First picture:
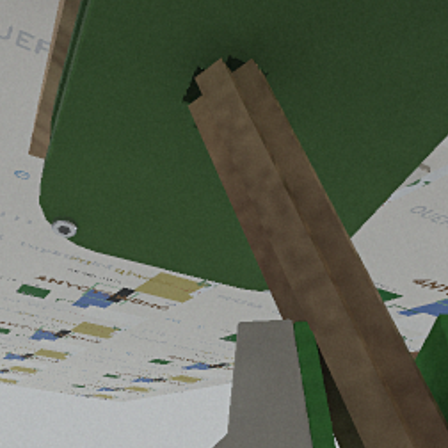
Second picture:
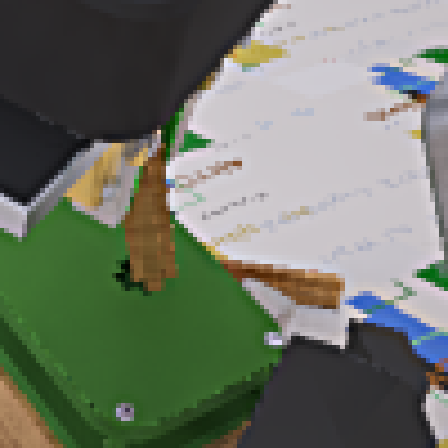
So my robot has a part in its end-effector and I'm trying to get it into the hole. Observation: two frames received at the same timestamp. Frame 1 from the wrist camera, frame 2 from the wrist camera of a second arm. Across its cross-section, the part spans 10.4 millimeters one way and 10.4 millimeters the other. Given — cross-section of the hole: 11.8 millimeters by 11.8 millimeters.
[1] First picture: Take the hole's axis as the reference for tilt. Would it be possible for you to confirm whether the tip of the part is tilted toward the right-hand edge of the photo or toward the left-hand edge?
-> It is tilted toward the left-hand edge.
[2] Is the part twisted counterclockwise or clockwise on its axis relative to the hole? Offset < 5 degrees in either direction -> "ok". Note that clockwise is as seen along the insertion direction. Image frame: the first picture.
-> clockwise
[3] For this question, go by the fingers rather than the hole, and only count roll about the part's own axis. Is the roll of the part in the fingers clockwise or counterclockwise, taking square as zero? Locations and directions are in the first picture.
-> counterclockwise
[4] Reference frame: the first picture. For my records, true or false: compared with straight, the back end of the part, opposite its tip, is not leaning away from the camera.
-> False
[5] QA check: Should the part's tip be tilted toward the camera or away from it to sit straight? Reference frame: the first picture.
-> The tip should be tilted 10° away from the camera.
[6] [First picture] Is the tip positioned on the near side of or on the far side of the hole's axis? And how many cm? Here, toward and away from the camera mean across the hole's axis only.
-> 0.3 cm to the near side
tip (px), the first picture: [226, 91]
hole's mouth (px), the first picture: [229, 100]
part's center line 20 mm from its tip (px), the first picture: [282, 207]
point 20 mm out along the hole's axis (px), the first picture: [237, 202]
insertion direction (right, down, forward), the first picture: [-0.06, -0.85, 0.53]
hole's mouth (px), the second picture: [140, 274]
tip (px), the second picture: [154, 272]
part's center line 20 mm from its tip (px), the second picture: [147, 224]
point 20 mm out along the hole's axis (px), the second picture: [155, 214]
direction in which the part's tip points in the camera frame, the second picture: [0.16, 0.48, 0.86]
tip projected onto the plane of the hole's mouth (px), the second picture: [152, 279]
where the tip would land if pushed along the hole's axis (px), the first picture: [225, 80]
